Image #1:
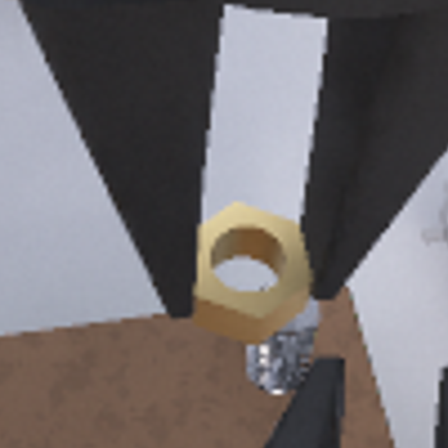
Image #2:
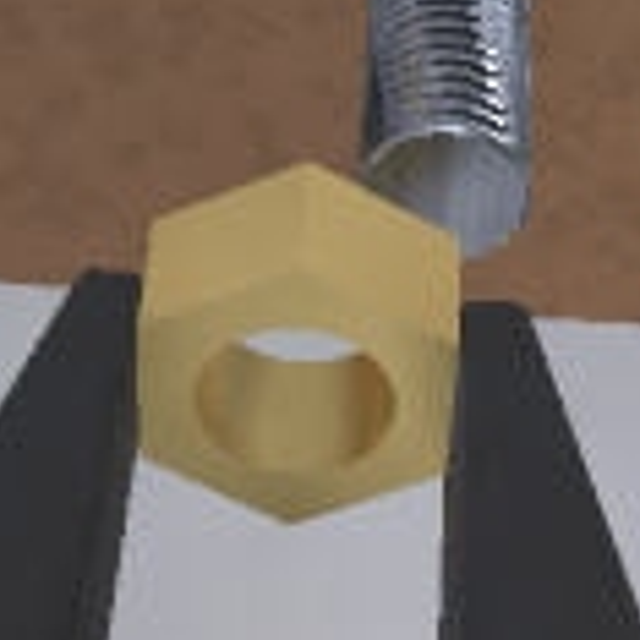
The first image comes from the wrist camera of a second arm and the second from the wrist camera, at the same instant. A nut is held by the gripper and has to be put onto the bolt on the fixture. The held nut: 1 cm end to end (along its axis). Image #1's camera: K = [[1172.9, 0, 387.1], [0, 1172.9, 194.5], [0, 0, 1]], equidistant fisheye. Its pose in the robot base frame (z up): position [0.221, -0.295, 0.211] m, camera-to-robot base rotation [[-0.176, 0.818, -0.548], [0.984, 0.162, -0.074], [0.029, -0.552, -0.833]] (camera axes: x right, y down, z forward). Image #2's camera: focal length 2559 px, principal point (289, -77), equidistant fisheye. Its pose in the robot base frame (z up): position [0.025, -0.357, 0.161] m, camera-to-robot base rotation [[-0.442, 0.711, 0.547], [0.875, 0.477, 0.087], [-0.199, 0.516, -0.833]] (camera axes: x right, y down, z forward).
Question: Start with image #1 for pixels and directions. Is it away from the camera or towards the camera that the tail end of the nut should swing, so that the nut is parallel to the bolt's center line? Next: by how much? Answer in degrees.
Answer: 1 deg away
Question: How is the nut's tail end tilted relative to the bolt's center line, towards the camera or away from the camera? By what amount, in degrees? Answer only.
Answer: 1 deg towards
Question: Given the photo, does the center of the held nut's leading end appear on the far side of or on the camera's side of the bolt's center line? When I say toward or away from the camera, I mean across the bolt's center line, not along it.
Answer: camera's side
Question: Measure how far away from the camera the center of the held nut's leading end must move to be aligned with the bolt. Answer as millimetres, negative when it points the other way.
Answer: 3.8
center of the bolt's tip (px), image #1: (288, 305)
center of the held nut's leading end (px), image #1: (243, 289)
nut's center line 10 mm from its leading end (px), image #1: (248, 259)
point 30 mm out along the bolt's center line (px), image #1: (305, 209)
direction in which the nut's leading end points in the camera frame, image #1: [-0.18, 0.55, 0.82]
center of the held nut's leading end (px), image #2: (303, 292)
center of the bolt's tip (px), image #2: (444, 196)
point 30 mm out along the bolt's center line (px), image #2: (434, 516)
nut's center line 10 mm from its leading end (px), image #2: (295, 401)
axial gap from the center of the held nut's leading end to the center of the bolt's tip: 9.6 mm
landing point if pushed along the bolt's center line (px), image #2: (312, 199)
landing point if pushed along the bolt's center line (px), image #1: (240, 316)
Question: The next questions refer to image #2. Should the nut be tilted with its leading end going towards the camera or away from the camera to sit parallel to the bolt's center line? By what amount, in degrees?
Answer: 2 deg away
